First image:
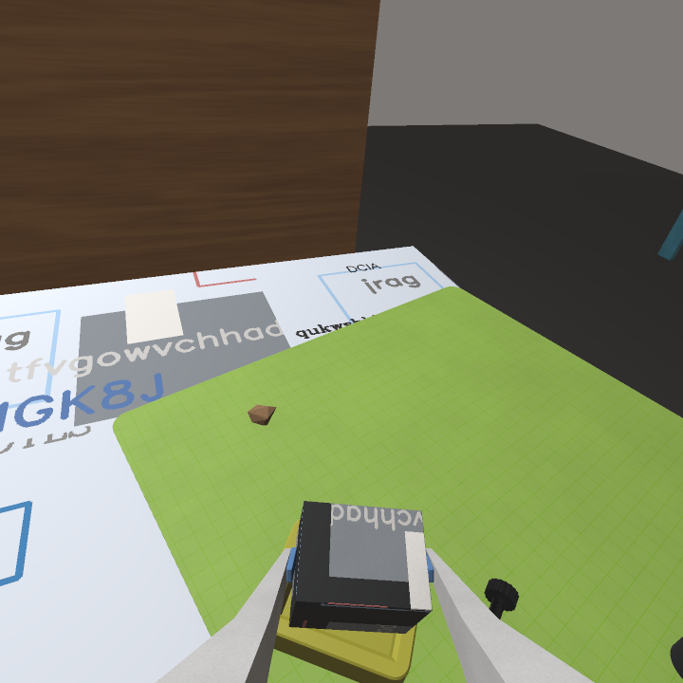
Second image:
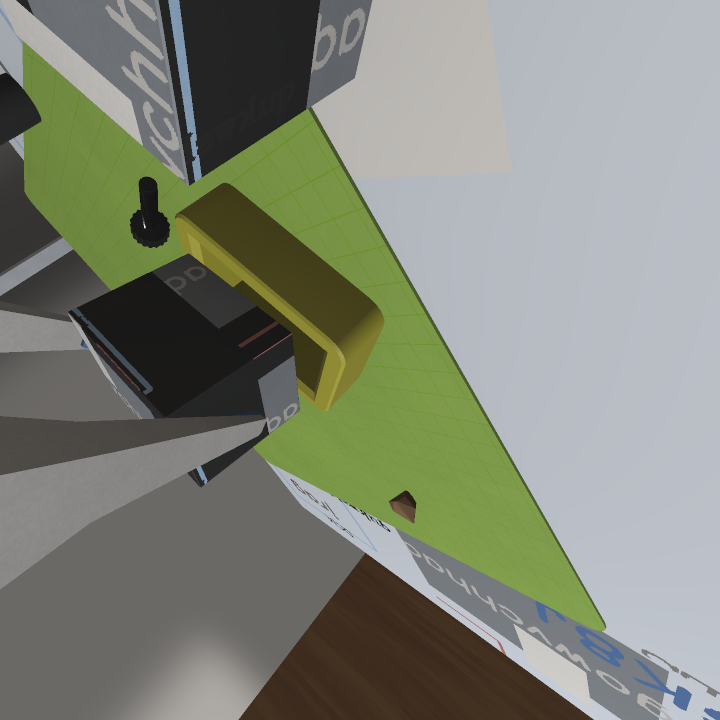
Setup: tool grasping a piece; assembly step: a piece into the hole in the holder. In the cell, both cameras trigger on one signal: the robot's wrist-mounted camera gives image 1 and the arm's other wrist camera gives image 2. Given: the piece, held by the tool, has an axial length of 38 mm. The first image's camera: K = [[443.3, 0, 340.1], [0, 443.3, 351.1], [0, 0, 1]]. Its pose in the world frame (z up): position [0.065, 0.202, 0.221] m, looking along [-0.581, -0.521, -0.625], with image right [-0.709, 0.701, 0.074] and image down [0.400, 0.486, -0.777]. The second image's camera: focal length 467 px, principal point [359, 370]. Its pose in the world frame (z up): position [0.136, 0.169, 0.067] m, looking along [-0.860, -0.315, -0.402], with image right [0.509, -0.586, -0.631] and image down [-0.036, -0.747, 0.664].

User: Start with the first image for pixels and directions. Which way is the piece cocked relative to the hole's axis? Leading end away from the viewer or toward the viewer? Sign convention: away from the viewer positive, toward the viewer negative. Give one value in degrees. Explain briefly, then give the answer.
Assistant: If it were straight, the piece would be seen about 24° from end-on
It's seen about 18° from end-on
Its tail end leans 24 - 18 = 6° toward the viewer, so its leading end points away from the viewer
=> +6

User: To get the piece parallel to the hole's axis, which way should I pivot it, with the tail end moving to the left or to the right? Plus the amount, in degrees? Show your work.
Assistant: Leading end at [348, 582]
30 mm back along its center line: [360, 559]
If it were straight, that would be at [354, 548]
The difference has a component of 7.8 px to the right
At about 2.59 px/mm, that's 7.8 / 2.59 = 3.0 mm
Its tail end leans asin(3.0 / 30) = 6° that way, so its leading end points to the left
=> Left, 6 degrees

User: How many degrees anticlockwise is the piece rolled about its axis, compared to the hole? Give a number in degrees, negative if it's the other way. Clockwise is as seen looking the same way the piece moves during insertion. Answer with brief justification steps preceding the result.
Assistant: Across its leading end, its midline runs from [292, 579] to [401, 586]
Matched to the hole, that would run from [296, 562] to [400, 604]
So it's rolled about 17° anticlockwise
=> +17

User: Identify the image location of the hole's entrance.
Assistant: [346, 586]

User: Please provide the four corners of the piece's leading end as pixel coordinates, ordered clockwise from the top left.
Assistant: [296, 536], [399, 544], [405, 633], [288, 627]

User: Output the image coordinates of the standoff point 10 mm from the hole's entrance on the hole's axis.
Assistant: [348, 576]

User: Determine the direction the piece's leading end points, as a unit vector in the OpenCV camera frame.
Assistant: [-0.15, 0.68, 0.72]

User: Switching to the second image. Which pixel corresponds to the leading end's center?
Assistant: [246, 333]

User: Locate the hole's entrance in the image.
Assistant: [257, 325]

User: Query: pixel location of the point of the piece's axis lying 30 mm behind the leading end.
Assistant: [161, 386]

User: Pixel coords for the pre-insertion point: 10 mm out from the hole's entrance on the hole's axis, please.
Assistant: [234, 345]

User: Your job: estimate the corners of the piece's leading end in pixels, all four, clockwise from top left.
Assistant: [189, 252], [292, 332], [300, 410], [212, 334]

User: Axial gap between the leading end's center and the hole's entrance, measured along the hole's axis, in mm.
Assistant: 4.4 mm

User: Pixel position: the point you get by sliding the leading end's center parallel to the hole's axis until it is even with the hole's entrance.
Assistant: [256, 324]

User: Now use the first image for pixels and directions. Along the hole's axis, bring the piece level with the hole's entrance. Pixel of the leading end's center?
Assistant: [347, 587]
